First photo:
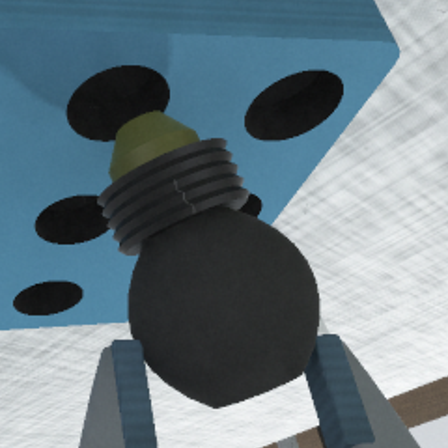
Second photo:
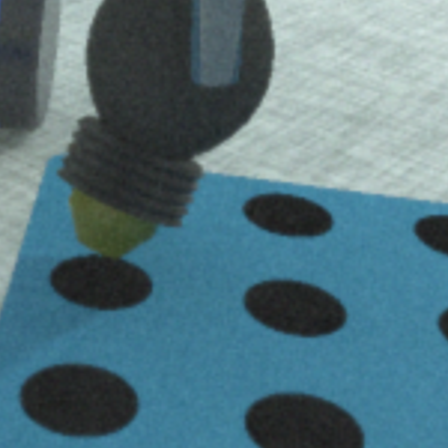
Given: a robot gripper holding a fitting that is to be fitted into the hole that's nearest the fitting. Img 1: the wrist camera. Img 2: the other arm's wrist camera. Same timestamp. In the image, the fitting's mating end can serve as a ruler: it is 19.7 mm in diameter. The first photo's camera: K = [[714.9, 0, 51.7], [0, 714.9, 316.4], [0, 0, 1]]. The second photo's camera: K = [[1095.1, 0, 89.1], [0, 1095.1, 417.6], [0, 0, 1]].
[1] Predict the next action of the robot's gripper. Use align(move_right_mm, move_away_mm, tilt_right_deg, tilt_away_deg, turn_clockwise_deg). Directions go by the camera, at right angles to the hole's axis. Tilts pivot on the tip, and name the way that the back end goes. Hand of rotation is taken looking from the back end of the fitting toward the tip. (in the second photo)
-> align(1.2, -2.9, -16, -17, 0)
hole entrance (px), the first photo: (118, 105)
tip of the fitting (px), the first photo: (139, 124)
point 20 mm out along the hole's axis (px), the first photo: (138, 180)
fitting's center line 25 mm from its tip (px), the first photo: (187, 233)
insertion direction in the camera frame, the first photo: [-0.16, -0.88, 0.44]
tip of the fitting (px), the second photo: (99, 247)
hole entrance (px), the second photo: (101, 281)
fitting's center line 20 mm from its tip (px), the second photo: (136, 159)
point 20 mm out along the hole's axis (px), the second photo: (110, 197)
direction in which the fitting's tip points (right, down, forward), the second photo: [-0.38, 0.85, 0.35]
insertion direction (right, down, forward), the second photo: [-0.09, 0.78, 0.63]
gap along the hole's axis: 6.5 mm
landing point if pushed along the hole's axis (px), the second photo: (96, 273)
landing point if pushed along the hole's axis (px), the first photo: (132, 101)
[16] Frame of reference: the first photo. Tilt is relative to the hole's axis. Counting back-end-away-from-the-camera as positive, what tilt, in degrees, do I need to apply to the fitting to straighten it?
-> -22 degrees
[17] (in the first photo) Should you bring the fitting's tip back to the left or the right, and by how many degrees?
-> The right, 8°
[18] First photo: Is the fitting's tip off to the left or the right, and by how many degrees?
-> The left, 8°
